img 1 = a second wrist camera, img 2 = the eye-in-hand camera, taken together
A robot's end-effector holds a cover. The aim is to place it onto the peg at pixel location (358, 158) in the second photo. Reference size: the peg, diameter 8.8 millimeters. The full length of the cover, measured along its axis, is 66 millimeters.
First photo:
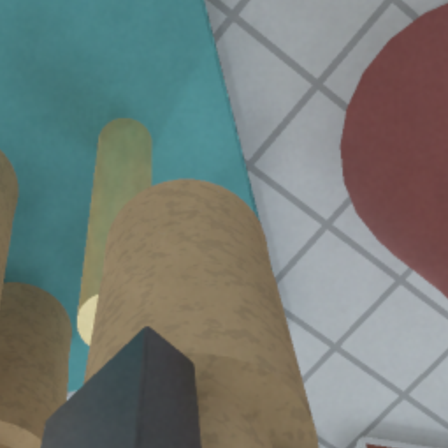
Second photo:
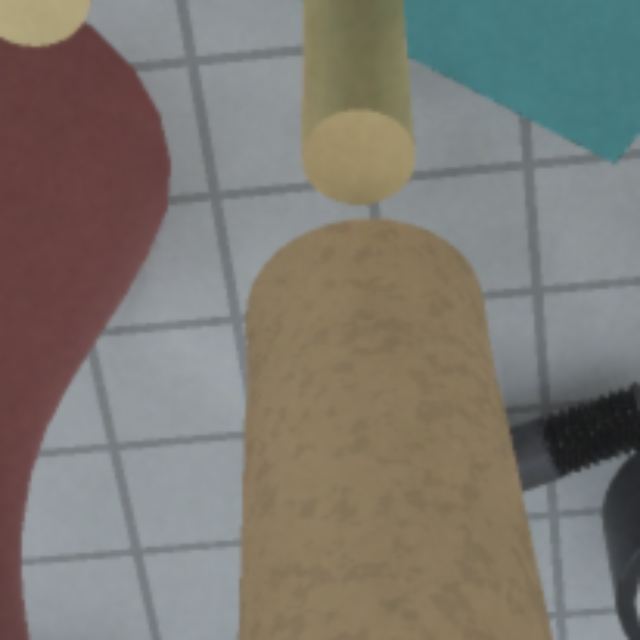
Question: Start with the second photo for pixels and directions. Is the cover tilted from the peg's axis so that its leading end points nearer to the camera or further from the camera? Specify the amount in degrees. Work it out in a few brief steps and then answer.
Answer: If it were straight, the cover would be seen about 37° from end-on
It's seen about 40° from end-on
Its tail end leans 40 - 37 = 3° further from the camera, so its leading end points nearer to the camera
Answer: 3° nearer
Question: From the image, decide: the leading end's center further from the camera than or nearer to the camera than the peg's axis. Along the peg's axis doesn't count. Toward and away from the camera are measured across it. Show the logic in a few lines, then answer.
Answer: The second photo: leading end at (364, 311), peg at (358, 158)
The first photo: leading end at (186, 256), peg at (112, 323)
Let g be the gap along the axis, d the offset away from the second photo's camera, and s the offset to the right in the second photo
s ≈ 0.0 mm
In the second photo it looks 12.2 mm out along the axis: 0.55 g + 0.84 d = 12.2
In the first photo it looks -8.5 mm out along the axis: 0.5 g - 0.7 d - 0.51 s = -8.5
Solving: g = 1.7 mm, d = 13.4 mm
Answer: Further
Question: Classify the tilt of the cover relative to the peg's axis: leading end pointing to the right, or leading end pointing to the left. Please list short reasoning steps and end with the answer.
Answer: Leading end at (364, 311)
30 mm back along its center line: (389, 589)
If it were straight, that would be at (374, 577)
The difference has a component of 14.1 px to the right
At about 14.62 px/mm, that's 14.1 / 14.62 = 1.0 mm
Its tail end leans asin(1.0 / 30) = 2° that way, so its leading end points to the left
Answer: Left
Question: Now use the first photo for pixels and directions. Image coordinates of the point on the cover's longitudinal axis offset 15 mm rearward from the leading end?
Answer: (189, 314)
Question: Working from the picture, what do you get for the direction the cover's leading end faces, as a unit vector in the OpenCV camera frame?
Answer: [-0.06, -0.52, 0.85]
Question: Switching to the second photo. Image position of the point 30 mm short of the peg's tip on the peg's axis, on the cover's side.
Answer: (368, 408)
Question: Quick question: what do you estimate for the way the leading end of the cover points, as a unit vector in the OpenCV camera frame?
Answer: [-0.04, -0.59, 0.81]
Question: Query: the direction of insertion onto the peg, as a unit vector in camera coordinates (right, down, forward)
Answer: [0.00, -0.56, 0.83]
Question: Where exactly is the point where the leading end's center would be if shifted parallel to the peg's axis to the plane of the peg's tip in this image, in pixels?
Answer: (364, 298)
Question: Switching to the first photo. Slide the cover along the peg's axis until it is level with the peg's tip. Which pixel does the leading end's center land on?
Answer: (186, 249)
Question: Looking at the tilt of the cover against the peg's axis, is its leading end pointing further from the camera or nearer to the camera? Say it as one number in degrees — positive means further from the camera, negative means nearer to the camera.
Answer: 3
